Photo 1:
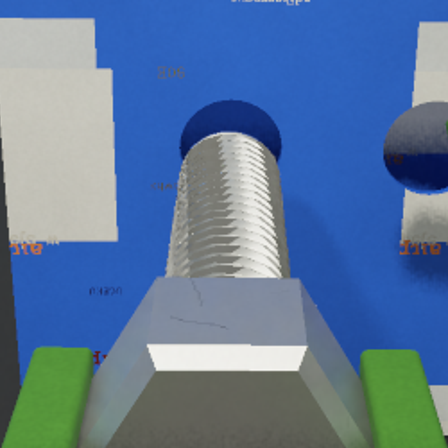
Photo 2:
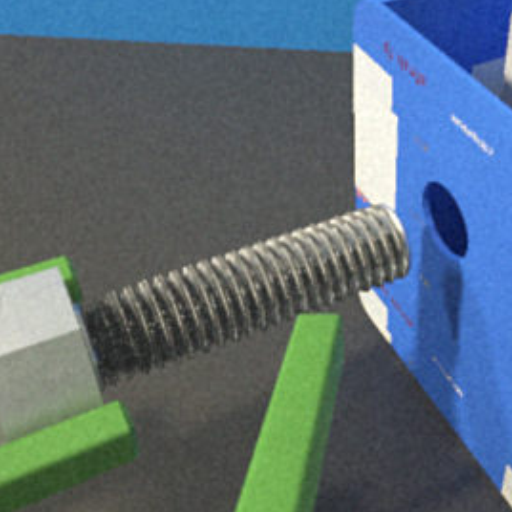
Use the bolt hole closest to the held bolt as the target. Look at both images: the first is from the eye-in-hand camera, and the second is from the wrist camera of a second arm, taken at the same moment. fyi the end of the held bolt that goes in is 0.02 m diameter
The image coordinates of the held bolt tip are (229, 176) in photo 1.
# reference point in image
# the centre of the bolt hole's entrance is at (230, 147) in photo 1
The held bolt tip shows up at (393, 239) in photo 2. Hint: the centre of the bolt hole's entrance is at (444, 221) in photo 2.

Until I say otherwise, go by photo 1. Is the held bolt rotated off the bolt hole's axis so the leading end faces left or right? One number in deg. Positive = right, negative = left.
1
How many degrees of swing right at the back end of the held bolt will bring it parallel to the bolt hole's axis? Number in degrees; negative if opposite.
1
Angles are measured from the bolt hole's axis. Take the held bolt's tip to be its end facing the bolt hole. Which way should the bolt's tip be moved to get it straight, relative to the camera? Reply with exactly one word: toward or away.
toward
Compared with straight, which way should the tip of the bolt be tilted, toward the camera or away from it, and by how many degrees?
Toward the camera, 2°
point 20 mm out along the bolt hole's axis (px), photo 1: (232, 188)
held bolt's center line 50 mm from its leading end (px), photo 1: (227, 302)
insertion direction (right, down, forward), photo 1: [-0.04, -0.39, 0.92]
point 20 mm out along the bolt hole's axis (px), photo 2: (375, 248)
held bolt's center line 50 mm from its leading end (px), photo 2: (190, 312)
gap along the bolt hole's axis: 14.8 mm
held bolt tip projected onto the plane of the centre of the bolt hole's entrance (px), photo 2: (443, 219)
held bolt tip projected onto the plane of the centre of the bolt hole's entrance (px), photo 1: (228, 147)
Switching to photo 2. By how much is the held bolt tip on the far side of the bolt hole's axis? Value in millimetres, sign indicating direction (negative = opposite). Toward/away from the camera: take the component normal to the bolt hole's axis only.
0.3
